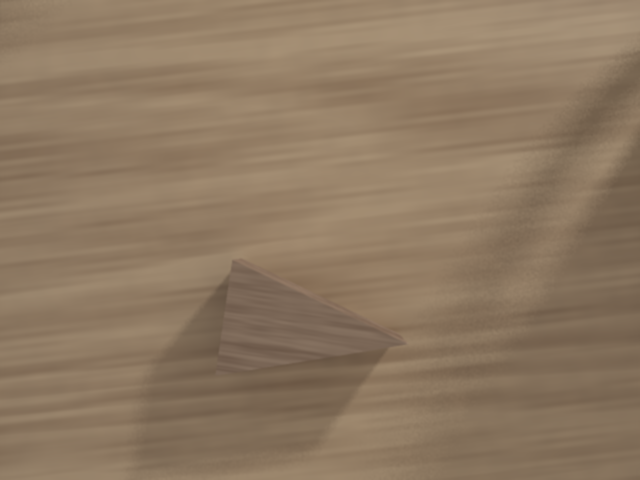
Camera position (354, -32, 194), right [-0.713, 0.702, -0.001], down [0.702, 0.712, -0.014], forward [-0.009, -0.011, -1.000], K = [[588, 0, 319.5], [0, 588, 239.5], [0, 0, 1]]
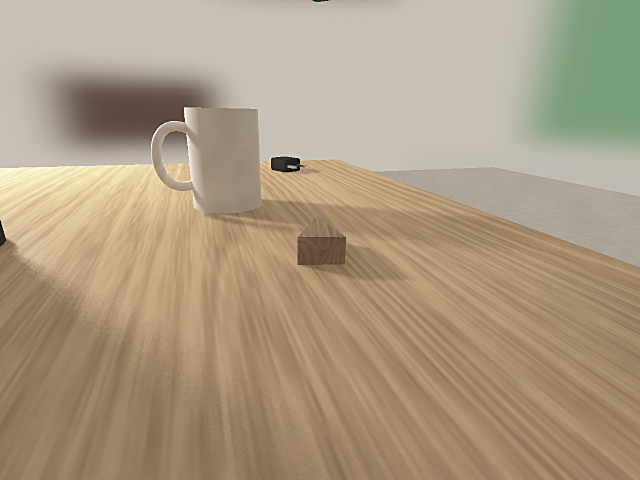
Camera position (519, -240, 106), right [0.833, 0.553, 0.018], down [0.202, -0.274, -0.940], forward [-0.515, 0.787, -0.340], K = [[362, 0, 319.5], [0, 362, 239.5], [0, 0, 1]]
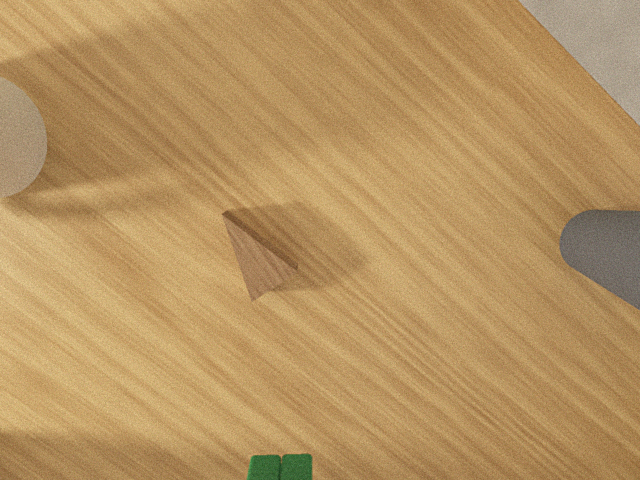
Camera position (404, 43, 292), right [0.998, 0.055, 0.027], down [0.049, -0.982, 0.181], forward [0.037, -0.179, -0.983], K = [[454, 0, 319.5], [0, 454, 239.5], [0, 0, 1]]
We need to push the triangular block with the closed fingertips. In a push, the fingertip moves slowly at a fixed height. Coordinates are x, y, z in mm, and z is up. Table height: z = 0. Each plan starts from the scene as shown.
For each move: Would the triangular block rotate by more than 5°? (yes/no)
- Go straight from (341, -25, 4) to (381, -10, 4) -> yes
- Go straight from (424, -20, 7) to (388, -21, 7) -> yes
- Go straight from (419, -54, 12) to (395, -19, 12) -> yes
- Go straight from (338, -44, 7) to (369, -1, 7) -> yes
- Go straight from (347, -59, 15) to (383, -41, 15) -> yes
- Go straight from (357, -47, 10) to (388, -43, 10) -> yes
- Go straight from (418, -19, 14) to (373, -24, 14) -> yes
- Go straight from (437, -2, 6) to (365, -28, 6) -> yes
